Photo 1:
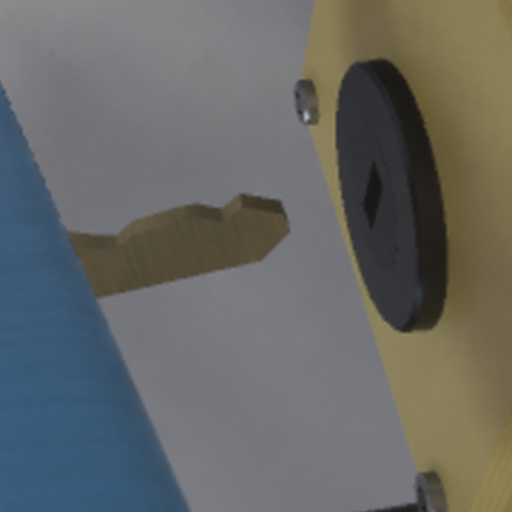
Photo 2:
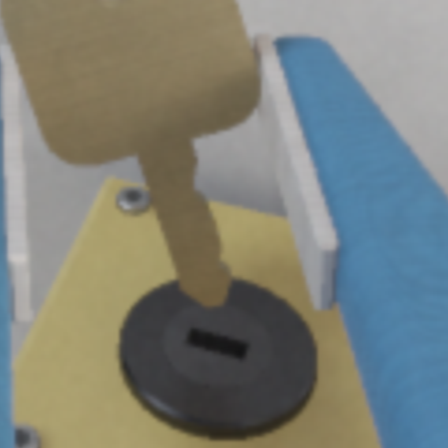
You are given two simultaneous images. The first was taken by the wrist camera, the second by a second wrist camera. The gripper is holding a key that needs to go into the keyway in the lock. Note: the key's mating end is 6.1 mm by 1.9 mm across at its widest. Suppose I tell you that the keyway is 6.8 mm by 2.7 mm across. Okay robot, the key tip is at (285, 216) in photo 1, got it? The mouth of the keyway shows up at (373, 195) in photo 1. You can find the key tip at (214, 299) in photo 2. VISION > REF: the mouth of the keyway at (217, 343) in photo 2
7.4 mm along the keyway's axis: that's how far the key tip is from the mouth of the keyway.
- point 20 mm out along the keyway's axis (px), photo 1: (129, 220)
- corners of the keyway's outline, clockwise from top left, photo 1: (374, 158), (383, 186), (372, 231), (363, 204)
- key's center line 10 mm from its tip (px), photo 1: (166, 244)
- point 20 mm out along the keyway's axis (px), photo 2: (219, 203)
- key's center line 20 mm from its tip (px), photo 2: (163, 144)
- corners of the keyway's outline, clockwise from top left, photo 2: (190, 327), (250, 343), (244, 360), (184, 344)
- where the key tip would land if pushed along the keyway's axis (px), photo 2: (214, 350)
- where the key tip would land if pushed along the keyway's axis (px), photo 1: (376, 207)
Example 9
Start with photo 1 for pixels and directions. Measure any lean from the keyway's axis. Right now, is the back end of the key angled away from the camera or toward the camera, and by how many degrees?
Away from the camera, 16 degrees
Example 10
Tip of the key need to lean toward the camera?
No
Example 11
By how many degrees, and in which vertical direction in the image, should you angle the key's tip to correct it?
7° down
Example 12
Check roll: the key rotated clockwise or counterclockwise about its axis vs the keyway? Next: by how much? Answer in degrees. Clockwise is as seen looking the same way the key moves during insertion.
23° counterclockwise
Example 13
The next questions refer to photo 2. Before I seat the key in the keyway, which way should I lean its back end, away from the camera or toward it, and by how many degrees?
Toward the camera, by 6 degrees.
